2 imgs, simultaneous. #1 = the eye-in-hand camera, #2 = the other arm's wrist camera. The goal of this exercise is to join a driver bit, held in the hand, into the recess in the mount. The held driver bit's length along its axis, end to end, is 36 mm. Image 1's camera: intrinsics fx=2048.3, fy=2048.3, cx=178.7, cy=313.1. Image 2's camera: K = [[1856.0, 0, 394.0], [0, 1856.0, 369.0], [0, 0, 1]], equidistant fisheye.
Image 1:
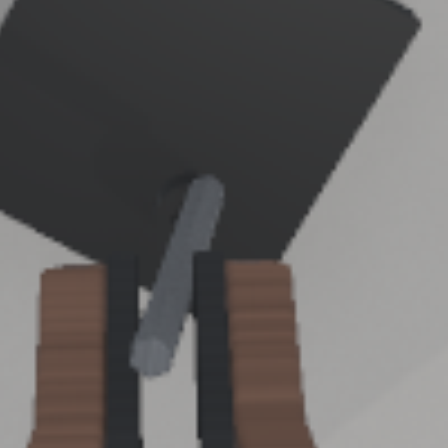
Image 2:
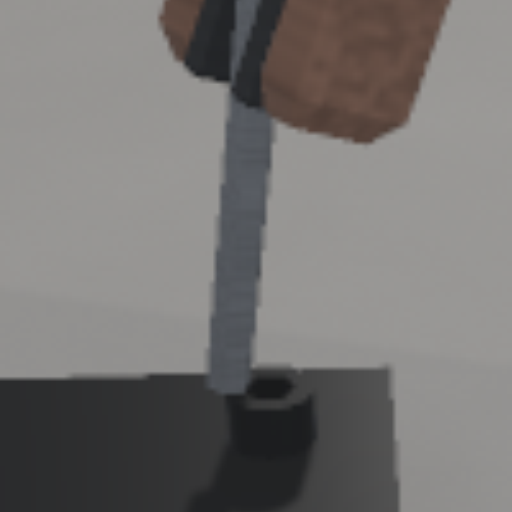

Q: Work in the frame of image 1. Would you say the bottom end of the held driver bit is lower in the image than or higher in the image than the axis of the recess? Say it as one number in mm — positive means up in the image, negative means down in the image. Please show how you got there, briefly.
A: Tip at (207, 191), recess at (191, 219)
Gap along the axis ≈ 0.4 mm
Pushed straight in, it lands at (207, 190)
Its miss has a component of 28.4 px up in the image
Scale that way ≈ 11.28 px/mm
Offset = 28.4 / 11.28 = 2.5 mm
=> +2.5

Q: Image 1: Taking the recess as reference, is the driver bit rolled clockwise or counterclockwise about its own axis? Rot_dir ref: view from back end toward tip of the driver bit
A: Counterclockwise

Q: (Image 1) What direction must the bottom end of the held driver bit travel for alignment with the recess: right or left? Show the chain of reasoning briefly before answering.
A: Tip at (207, 191), recess at (191, 219)
Gap along the axis ≈ 0.4 mm
Pushed straight in, it lands at (207, 190)
Its miss has a component of 15.4 px right
Scale that way ≈ 11.63 px/mm
Offset = 15.4 / 11.63 = 1.3 mm
=> Left

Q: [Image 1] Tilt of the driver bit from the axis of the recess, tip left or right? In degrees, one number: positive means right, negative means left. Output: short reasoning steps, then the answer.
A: Tip at (207, 191)
30 mm back along its center line: (162, 324)
If it were straight, that would be at (217, 294)
The difference has a component of 54.8 px left
At about 13.91 px/mm, that's 54.8 / 13.91 = 3.9 mm
Its back end leans asin(3.9 / 30) = 7° that way, so its tip points right
=> +7

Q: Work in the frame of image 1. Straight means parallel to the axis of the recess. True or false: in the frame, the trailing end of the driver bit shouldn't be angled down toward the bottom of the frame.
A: True

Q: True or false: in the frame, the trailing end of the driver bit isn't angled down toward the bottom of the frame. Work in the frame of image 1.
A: False
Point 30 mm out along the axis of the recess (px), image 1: (199, 326)
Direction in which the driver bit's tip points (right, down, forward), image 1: [0.12, -0.37, 0.92]
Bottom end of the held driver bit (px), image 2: (228, 384)
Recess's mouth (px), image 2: (269, 387)
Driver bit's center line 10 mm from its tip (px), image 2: (238, 259)
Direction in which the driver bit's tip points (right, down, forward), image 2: [-0.12, 0.83, 0.55]
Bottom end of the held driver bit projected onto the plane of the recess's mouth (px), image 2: (228, 389)
